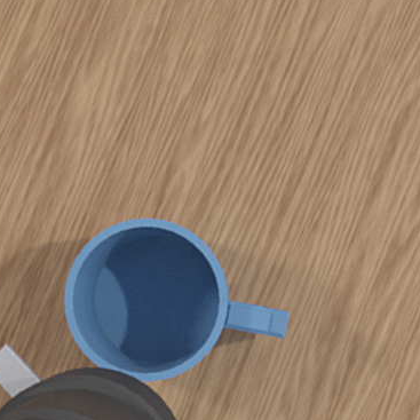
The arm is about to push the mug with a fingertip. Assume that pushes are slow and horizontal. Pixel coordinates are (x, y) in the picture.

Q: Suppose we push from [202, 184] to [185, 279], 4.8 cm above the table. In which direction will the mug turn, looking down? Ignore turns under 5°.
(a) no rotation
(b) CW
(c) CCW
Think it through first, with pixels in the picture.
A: In the picture, it goes mostly down.
The center of mass is at [166, 301].
The push's line passes right of the center of mass.
Pushing down, right of the center of mass, turns it clockwise.
Answer: b
